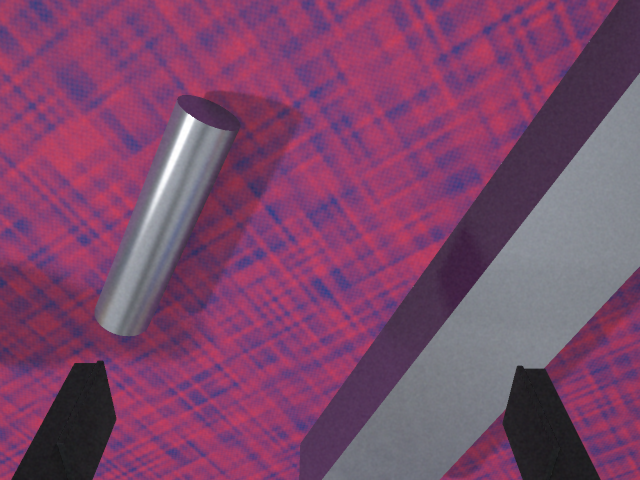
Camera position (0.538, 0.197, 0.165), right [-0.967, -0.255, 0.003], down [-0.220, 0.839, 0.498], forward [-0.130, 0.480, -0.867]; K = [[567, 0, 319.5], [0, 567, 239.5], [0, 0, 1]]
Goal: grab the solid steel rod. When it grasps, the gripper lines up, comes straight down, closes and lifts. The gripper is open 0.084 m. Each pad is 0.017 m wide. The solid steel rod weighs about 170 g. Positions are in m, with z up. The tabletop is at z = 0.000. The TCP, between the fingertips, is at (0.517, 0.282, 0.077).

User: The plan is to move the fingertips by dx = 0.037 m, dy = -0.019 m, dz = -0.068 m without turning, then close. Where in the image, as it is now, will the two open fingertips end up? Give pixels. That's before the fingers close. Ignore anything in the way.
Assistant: (59, 148) and (348, 153)

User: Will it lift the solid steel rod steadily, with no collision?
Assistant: Yes.
